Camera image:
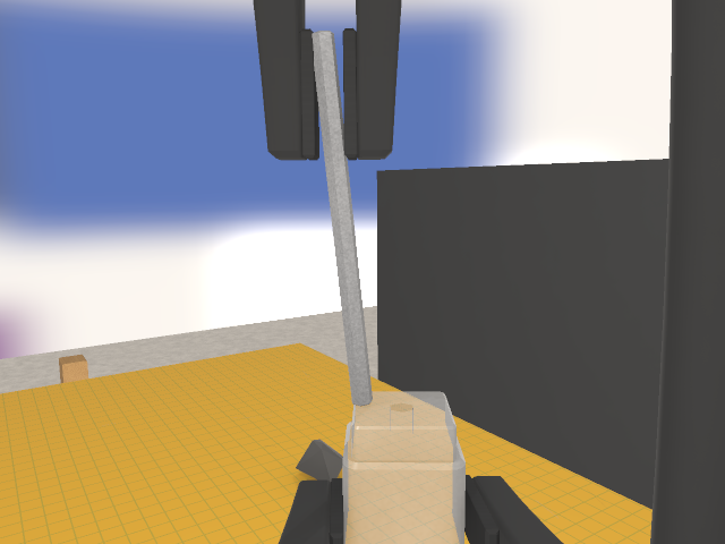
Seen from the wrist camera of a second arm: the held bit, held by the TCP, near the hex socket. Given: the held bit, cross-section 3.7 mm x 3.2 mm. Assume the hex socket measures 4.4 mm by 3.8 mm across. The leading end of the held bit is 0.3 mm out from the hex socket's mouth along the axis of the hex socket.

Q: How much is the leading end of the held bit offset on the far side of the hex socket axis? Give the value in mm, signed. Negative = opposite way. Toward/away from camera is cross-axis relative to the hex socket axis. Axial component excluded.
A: 1.5
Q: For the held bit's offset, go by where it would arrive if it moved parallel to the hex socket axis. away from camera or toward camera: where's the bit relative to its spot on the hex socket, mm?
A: away from camera, 1.5 mm
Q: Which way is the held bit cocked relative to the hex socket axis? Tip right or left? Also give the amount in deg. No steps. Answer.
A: Right, 5°
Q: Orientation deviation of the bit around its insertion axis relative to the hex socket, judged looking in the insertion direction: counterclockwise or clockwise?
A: clockwise
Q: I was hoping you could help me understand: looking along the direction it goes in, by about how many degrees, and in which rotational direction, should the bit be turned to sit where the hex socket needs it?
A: 12° counterclockwise
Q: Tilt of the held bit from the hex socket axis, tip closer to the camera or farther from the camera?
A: Farther
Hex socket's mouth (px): (401, 407)
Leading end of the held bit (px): (362, 402)
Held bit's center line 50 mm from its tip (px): (329, 100)
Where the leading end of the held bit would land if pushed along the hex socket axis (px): (362, 404)
